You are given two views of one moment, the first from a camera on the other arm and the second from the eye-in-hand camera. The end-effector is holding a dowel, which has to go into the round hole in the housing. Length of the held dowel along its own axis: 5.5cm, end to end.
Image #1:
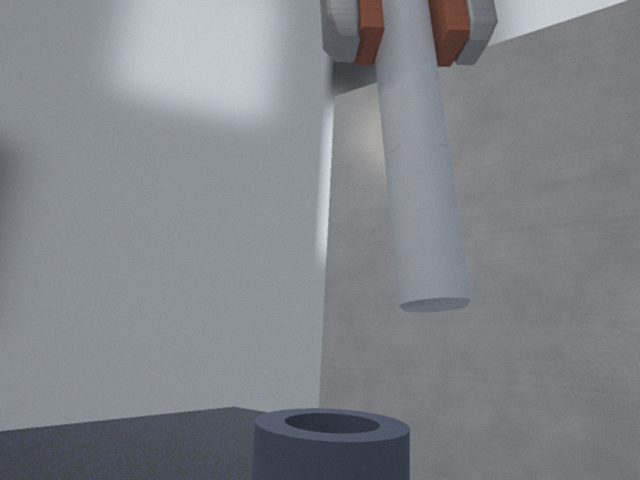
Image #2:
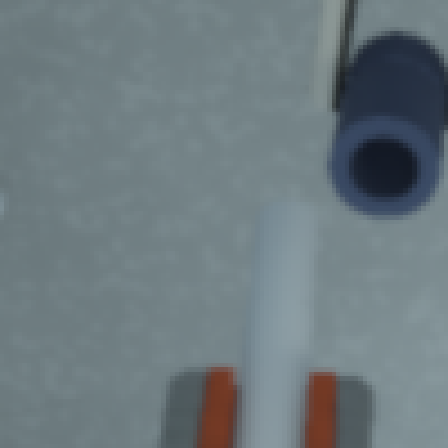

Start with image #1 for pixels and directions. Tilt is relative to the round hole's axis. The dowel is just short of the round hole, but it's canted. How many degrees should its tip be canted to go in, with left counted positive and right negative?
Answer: +6°

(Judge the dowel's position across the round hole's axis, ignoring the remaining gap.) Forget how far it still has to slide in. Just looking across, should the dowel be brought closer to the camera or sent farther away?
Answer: closer

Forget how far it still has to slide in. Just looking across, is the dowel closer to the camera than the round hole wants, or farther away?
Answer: farther away

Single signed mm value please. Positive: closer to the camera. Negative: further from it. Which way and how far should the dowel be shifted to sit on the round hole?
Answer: 4

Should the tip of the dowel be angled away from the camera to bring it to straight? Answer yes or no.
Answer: yes

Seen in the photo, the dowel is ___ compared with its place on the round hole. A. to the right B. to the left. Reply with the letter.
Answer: A

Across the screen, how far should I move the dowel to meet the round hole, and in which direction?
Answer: 9 mm to the left
